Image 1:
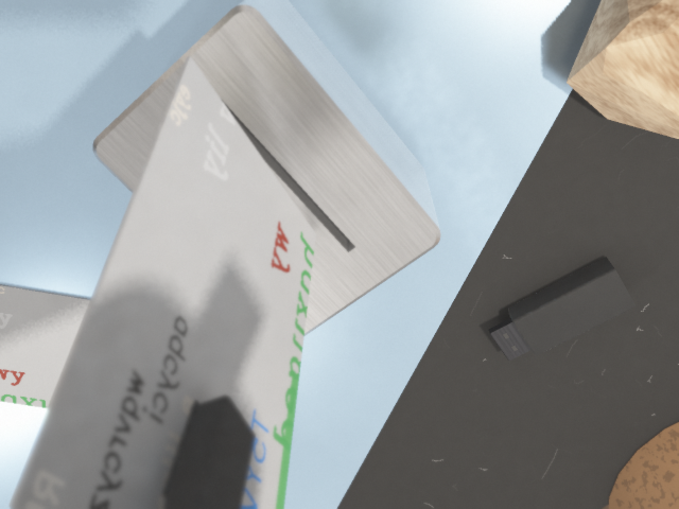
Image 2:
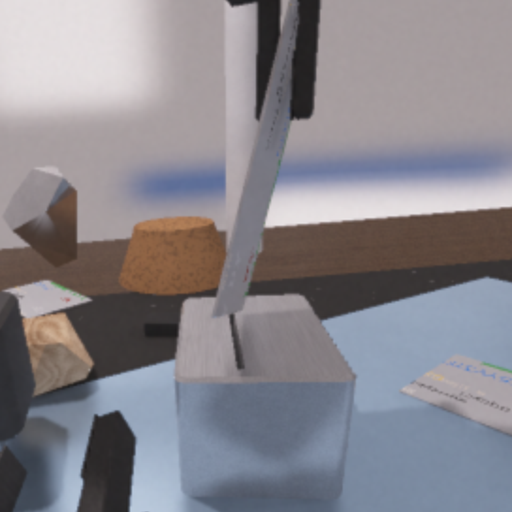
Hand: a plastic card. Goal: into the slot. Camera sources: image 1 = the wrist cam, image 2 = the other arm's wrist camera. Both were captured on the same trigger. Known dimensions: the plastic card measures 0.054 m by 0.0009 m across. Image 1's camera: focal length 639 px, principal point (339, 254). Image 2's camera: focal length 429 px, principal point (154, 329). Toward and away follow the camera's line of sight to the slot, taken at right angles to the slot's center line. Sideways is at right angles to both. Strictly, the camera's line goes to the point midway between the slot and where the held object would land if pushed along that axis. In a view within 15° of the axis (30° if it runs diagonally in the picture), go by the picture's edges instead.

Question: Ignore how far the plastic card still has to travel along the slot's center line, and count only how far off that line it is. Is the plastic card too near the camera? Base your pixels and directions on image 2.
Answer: Yes

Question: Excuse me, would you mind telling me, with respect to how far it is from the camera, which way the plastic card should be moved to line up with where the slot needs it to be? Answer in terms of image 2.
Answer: Farther from the camera

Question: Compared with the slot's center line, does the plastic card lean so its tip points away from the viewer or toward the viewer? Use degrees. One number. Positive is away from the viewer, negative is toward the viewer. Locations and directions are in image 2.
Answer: -16

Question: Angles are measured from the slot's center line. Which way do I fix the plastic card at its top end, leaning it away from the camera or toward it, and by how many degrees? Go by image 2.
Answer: Toward the camera, 16°

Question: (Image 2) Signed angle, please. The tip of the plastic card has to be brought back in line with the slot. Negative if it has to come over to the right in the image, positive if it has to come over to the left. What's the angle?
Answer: -14°

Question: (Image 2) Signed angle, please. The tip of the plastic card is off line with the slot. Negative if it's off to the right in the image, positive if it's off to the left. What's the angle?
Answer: 14°

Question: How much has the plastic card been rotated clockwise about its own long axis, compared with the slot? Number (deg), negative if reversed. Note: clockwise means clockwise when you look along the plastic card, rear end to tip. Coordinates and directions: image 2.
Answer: 16

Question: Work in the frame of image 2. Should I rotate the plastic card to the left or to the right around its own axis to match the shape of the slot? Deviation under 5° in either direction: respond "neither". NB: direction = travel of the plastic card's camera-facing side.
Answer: Right

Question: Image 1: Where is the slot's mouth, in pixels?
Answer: (279, 169)

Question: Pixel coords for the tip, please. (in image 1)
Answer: (259, 156)

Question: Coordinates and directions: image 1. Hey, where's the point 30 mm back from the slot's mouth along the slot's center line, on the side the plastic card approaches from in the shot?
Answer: (262, 222)

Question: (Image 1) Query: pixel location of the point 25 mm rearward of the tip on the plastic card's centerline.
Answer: (241, 239)

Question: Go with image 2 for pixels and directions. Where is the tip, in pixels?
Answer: (229, 313)

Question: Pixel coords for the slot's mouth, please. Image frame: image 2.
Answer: (234, 332)

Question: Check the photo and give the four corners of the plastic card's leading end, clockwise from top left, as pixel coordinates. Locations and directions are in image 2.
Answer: (212, 317), (240, 310), (242, 310), (215, 318)

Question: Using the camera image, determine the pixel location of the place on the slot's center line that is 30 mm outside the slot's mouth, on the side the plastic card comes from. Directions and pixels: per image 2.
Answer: (234, 250)

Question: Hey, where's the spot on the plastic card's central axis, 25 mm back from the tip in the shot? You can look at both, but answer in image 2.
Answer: (248, 240)

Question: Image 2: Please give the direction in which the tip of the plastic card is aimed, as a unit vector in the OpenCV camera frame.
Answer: [-0.22, 0.96, 0.16]

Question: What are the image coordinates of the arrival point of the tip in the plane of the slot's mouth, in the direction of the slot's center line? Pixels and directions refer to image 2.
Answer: (229, 341)

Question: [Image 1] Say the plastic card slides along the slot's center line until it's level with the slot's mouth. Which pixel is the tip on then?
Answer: (265, 142)
